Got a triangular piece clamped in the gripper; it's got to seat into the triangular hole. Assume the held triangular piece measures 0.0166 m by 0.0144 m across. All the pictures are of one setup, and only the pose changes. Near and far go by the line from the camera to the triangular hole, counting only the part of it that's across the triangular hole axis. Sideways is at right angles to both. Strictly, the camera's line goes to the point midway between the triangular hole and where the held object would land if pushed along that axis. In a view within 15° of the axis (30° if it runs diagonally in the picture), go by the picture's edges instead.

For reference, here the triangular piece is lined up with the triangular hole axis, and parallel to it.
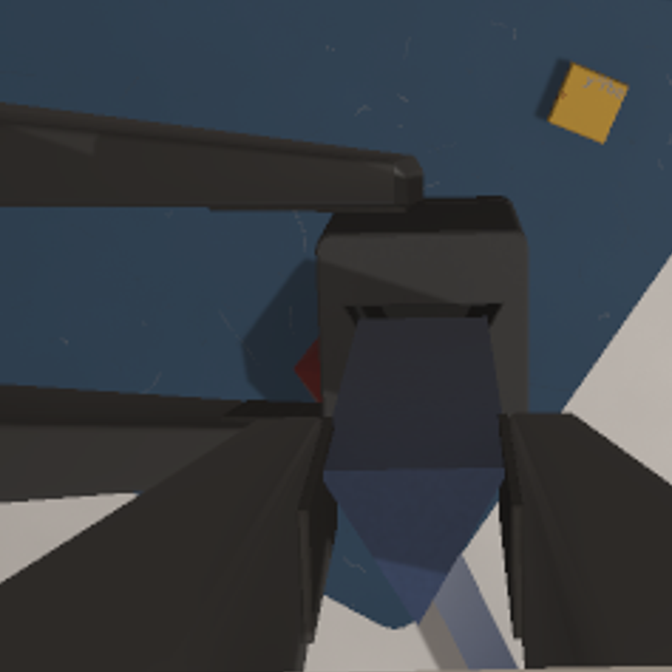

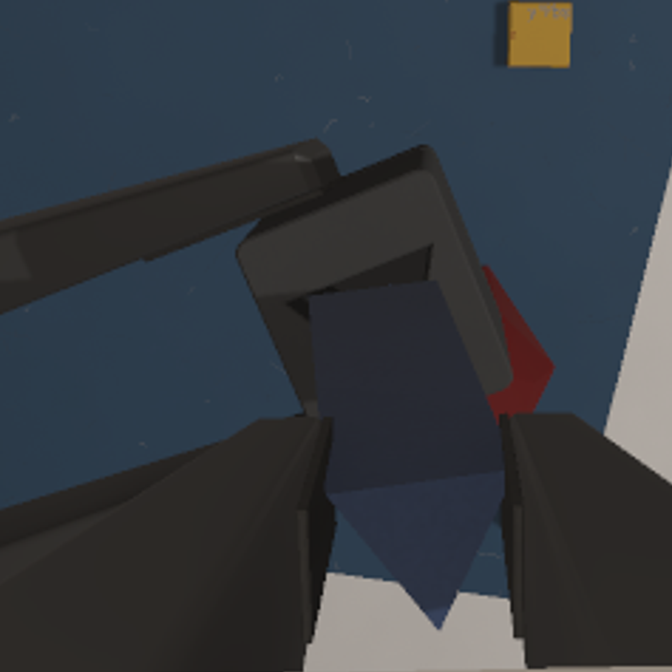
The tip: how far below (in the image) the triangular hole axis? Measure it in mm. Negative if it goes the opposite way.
1
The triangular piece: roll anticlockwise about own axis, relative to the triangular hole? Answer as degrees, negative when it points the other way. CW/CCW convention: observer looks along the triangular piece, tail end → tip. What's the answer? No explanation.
-16
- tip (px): (377, 323)

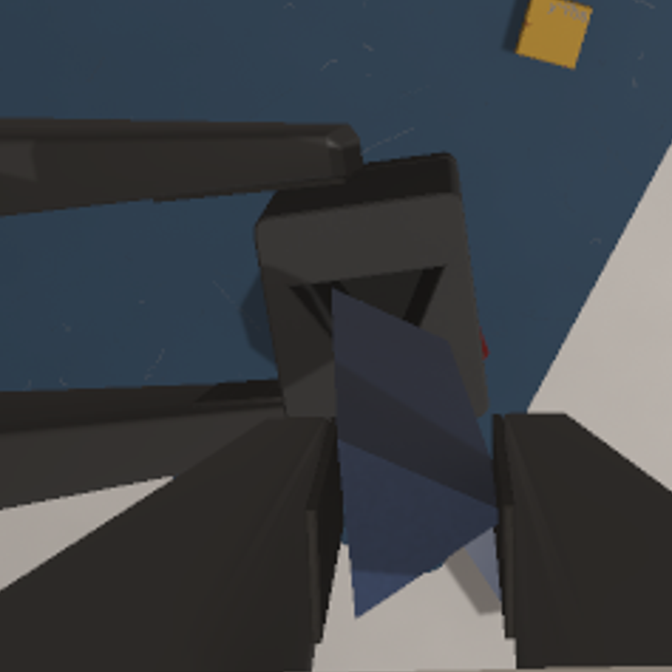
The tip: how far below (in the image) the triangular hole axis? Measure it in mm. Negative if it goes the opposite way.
2
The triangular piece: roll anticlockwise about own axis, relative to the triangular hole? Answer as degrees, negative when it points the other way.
-33
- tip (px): (374, 347)

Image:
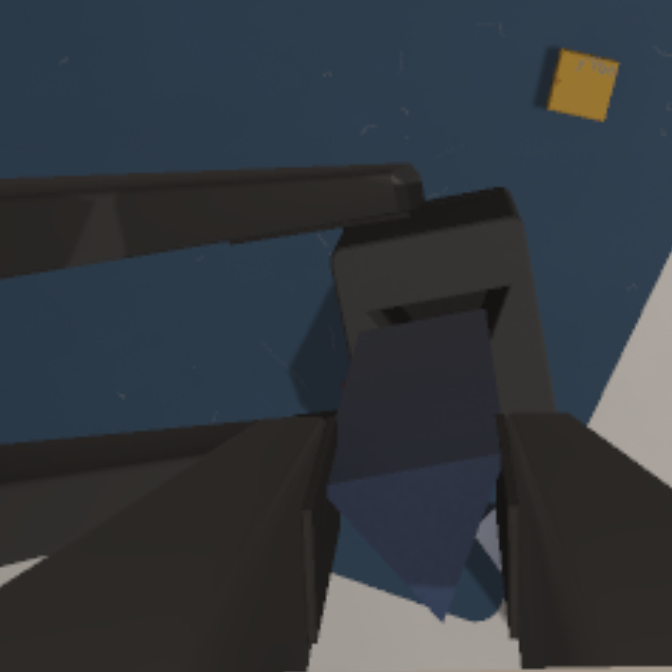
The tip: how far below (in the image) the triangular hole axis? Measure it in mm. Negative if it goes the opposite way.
-1
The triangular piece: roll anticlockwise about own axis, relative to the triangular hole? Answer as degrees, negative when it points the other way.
0
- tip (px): (429, 355)

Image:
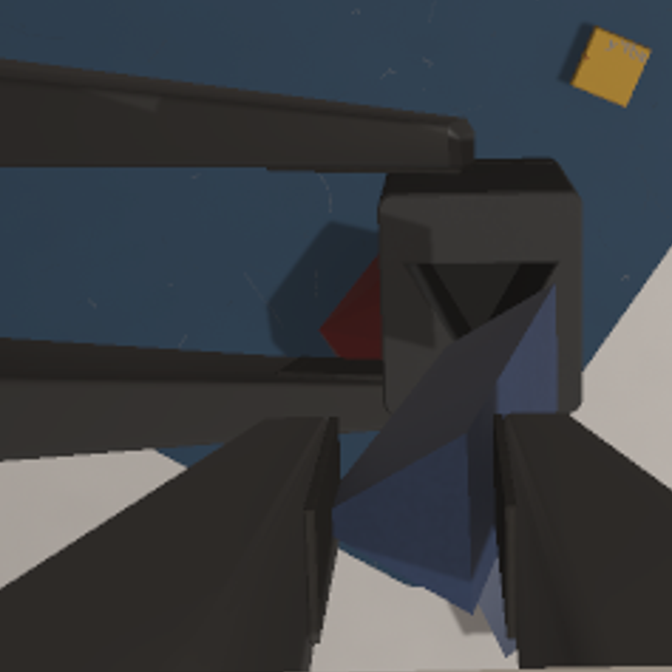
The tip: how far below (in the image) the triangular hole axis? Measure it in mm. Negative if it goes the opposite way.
3
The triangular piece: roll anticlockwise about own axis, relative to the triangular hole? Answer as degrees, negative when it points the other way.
31
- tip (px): (519, 346)

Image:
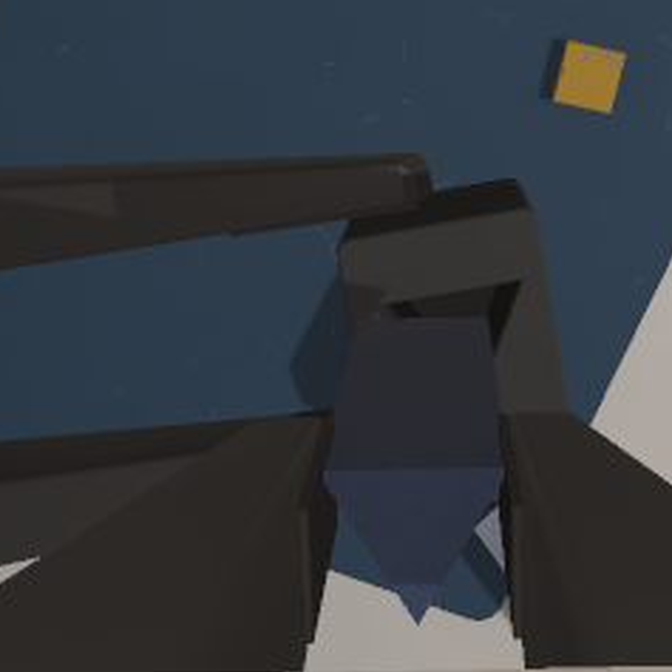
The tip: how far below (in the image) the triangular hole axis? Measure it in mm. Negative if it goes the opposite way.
0
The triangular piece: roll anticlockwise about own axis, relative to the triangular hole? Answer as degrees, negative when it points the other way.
-9
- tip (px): (423, 354)

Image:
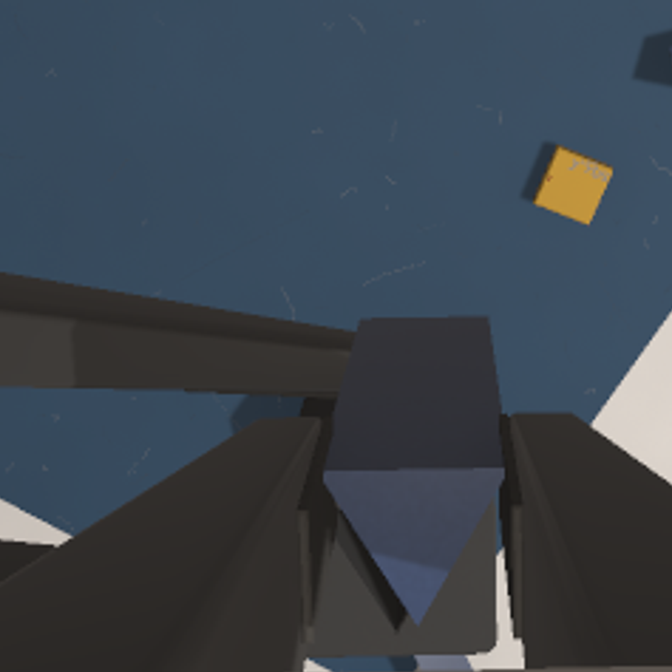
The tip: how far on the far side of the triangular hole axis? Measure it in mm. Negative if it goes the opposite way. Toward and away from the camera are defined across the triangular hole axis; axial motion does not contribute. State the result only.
-27
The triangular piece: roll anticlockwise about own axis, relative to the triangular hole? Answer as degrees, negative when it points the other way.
0
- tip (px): (425, 353)

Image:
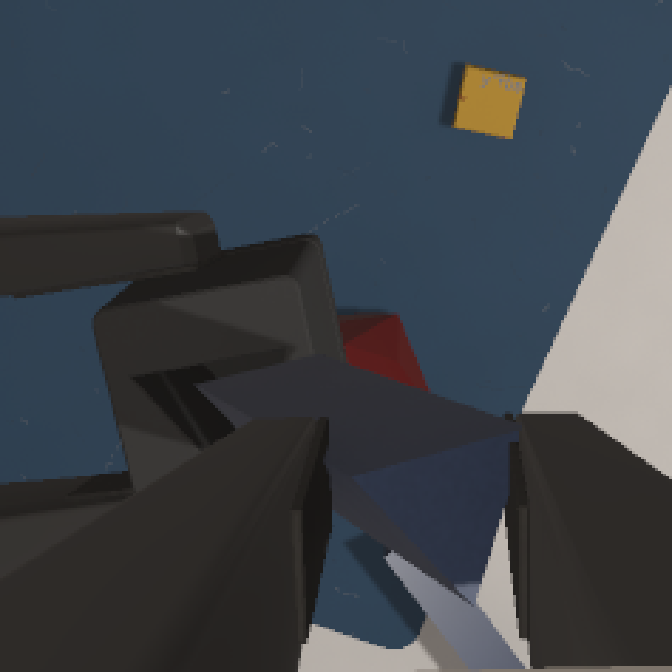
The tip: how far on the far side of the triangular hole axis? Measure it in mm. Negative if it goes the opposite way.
-5
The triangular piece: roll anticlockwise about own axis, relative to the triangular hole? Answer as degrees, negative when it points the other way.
0
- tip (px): (266, 405)
